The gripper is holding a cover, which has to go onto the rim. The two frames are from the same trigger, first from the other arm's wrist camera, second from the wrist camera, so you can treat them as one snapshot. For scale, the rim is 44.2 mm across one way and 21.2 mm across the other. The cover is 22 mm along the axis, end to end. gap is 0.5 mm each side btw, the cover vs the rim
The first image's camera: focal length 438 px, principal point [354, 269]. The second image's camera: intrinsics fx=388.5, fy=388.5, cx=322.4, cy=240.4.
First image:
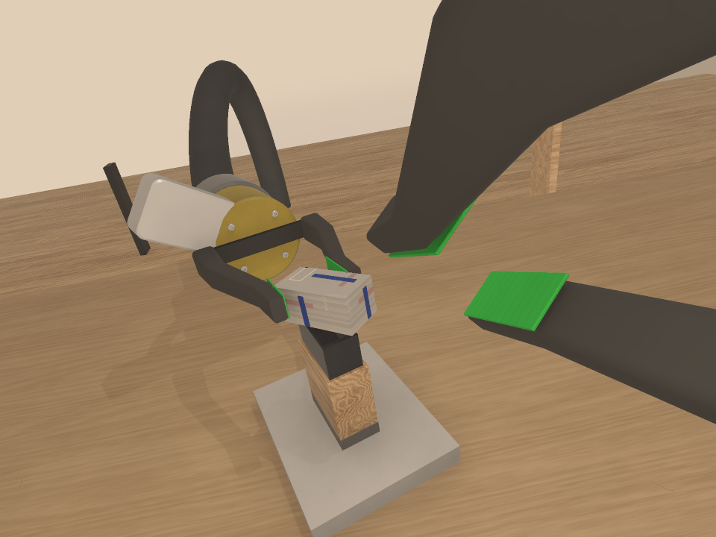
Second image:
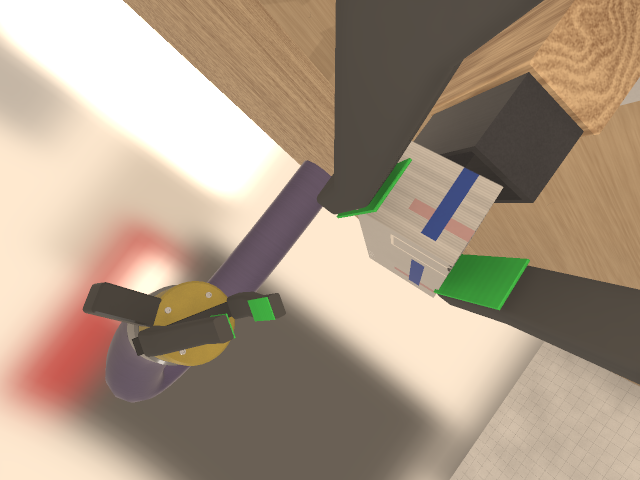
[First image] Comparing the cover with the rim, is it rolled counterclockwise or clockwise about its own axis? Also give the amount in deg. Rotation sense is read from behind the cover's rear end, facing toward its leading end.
32° counterclockwise
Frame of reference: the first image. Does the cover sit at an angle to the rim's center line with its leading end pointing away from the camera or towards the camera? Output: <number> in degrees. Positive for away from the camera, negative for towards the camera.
-4
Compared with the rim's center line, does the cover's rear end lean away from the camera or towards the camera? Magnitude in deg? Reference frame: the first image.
4° away
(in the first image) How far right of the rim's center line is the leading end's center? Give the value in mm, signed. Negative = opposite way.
2.9
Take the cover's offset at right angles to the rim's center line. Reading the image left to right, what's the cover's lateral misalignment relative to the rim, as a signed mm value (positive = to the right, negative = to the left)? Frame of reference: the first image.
+2.9 mm
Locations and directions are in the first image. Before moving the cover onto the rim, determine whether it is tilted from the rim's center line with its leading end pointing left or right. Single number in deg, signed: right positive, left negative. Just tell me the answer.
1
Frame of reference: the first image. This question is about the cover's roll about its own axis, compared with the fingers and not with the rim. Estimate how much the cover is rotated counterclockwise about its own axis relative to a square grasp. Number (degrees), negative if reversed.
30
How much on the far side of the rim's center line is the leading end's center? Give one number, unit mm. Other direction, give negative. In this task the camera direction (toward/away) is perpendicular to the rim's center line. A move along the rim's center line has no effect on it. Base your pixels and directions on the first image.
-2.5
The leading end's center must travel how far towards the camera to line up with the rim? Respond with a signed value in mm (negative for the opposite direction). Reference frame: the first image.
-2.5
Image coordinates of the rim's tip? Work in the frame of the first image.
[324, 322]
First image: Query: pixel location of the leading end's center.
[328, 315]
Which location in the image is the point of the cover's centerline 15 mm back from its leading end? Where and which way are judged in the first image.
[323, 292]
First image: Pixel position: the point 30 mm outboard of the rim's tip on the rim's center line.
[315, 277]
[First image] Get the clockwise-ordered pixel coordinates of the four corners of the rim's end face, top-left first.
[295, 311], [326, 298], [357, 334], [322, 349]
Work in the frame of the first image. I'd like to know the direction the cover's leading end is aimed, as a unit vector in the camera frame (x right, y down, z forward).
[0.16, 0.89, 0.42]
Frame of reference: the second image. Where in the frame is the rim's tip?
[453, 180]
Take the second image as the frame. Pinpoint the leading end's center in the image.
[441, 199]
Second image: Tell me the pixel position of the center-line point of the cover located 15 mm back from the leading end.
[414, 240]
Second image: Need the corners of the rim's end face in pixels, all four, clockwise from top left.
[395, 165], [474, 146], [533, 202], [439, 203]
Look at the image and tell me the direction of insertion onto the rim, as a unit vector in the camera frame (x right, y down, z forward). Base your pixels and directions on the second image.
[0.60, -0.80, 0.07]
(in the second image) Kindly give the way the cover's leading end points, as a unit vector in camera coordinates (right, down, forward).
[0.57, -0.81, 0.14]
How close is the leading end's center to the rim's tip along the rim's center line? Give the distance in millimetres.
5.4 mm
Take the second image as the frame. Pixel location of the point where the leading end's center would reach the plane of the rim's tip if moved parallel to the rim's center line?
[452, 185]
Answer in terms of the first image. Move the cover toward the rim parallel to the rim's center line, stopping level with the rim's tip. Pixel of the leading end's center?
[330, 323]
